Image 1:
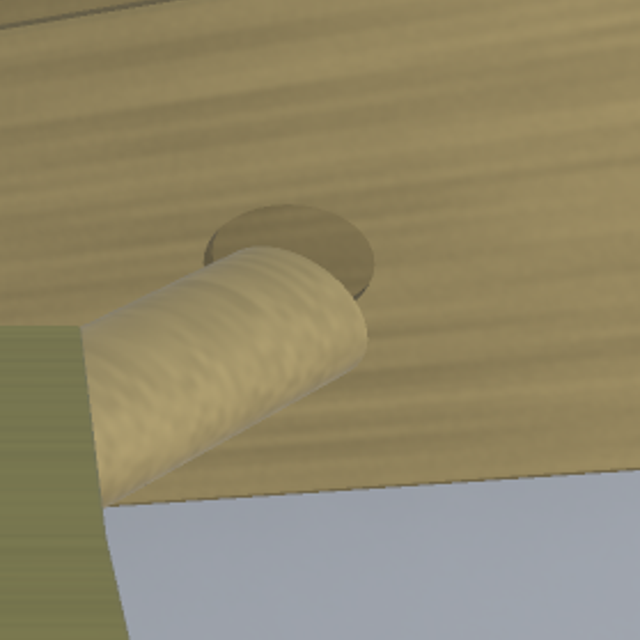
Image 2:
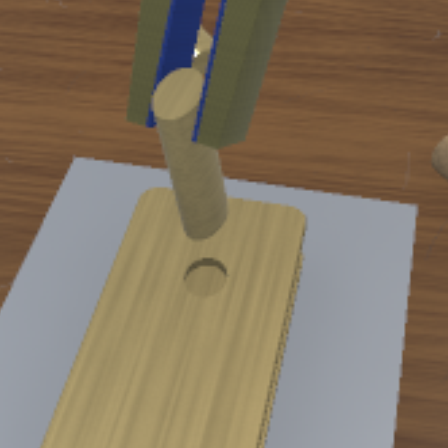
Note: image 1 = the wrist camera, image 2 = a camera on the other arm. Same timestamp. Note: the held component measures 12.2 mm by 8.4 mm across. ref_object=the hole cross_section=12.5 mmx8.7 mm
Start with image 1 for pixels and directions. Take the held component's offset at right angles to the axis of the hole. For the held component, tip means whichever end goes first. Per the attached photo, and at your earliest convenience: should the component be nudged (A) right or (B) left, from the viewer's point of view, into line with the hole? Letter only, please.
B
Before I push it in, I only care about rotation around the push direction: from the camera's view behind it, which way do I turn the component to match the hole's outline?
Counterclockwise
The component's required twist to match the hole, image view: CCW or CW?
CCW
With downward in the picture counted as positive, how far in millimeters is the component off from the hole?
-2 mm
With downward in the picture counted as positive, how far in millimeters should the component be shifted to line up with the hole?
+2 mm
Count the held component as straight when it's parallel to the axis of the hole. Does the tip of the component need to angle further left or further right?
Further left
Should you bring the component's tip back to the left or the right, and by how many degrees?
The left, 21°
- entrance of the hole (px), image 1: (287, 263)
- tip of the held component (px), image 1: (290, 311)
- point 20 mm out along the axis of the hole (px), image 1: (195, 384)
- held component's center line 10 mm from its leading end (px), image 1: (189, 363)
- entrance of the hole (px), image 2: (205, 277)
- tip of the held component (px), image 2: (205, 215)
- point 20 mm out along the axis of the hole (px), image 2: (209, 198)
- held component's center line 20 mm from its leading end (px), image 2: (192, 158)
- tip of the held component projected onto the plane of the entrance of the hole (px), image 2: (203, 263)
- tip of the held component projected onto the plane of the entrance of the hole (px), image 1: (342, 240)
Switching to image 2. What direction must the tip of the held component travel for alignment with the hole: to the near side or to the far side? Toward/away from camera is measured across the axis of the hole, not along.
near side
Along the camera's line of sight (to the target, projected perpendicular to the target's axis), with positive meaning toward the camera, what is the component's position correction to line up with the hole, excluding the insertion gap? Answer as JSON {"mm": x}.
{"mm": 4}
